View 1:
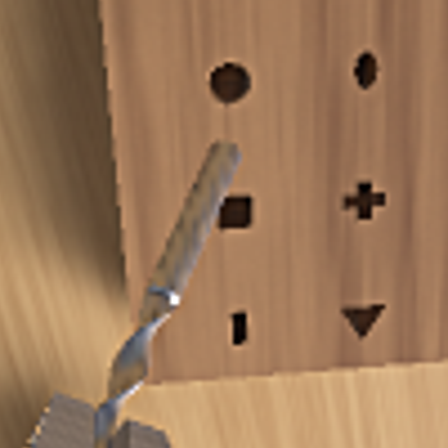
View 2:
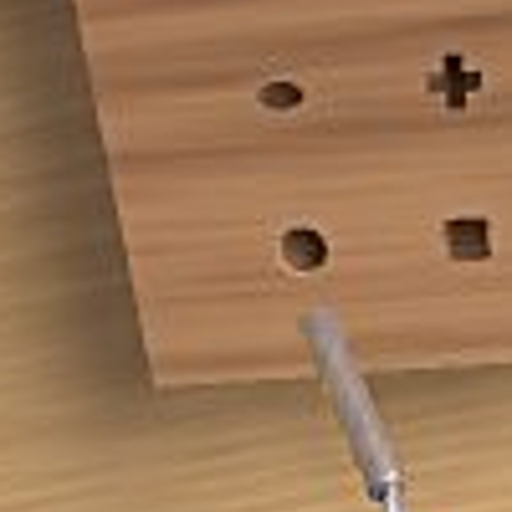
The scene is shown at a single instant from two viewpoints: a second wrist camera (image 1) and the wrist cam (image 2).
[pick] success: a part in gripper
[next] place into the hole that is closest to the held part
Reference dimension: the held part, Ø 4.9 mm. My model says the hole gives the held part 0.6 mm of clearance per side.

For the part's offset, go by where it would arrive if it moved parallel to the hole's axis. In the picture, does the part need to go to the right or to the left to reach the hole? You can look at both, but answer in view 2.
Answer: It needs to go to the left.
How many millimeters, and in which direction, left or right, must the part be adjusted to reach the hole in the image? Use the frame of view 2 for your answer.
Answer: 3.2 mm, left
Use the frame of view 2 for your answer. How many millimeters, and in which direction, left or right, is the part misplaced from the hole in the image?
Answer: 3.2 mm, right
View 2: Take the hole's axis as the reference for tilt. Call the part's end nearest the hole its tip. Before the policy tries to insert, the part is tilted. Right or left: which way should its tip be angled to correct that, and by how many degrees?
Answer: Right, 24.4 degrees
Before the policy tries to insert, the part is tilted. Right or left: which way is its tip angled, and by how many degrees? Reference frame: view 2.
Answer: Left, 24.4 degrees
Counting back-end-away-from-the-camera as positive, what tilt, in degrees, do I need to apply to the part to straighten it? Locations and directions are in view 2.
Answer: -17.5 degrees
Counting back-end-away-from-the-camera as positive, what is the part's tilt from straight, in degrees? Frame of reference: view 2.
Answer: 17.5 degrees
